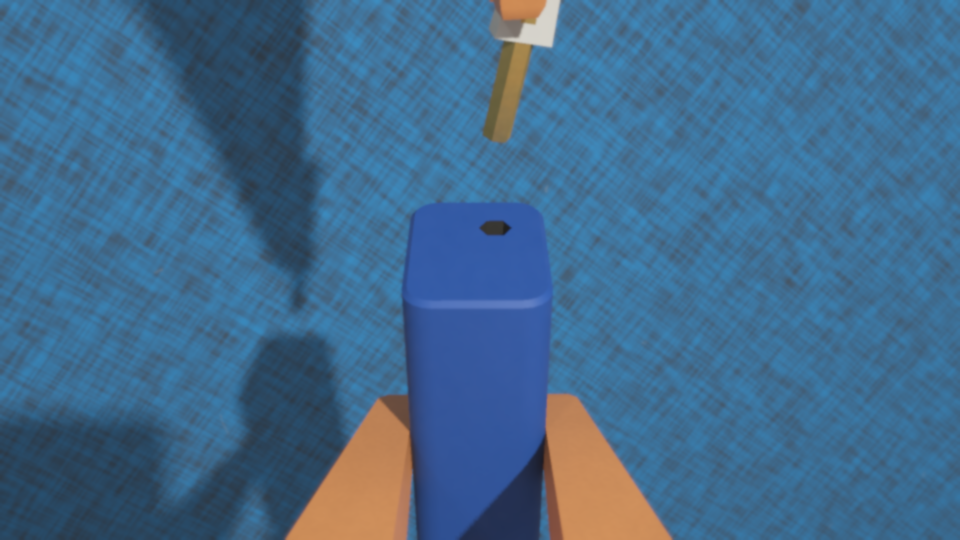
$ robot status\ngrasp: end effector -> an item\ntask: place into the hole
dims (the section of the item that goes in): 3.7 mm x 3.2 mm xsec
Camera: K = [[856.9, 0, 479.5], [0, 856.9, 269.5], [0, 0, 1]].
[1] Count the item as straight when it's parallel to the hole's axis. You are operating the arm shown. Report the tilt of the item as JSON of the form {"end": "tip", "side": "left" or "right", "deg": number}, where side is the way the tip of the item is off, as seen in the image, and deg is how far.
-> {"end": "tip", "side": "left", "deg": 12.2}
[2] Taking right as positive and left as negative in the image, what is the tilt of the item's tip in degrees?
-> -12.2°
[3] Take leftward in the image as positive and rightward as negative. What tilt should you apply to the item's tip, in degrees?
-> -12.2°
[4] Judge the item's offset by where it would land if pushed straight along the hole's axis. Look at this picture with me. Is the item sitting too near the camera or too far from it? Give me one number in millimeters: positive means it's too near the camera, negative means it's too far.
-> -4.2 mm
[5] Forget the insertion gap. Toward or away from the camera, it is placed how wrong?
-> Too far away from the camera
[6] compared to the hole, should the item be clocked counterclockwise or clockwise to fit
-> clockwise
